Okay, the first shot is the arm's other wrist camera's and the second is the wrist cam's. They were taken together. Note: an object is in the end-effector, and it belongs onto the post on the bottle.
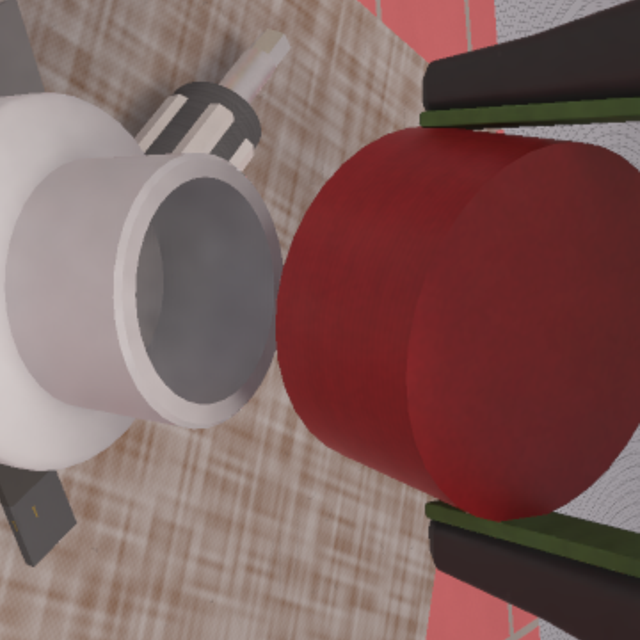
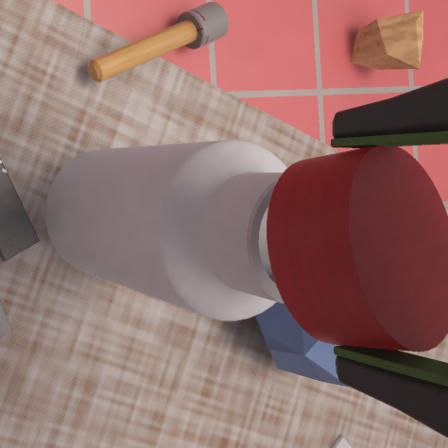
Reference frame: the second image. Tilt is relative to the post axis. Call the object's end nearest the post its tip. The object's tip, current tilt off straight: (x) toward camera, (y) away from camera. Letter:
x

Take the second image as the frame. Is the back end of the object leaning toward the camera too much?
No

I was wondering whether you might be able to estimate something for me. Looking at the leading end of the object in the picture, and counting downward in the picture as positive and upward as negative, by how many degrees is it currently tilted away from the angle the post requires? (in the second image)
+12°

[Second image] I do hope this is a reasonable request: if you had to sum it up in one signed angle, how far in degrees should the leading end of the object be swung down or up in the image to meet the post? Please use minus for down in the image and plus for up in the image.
+12°

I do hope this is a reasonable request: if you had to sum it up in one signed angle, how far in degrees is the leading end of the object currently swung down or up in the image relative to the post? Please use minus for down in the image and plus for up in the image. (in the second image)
-12°

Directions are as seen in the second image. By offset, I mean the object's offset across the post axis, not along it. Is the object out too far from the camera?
No

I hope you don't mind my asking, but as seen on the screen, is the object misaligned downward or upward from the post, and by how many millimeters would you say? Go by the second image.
Downward, 1 mm
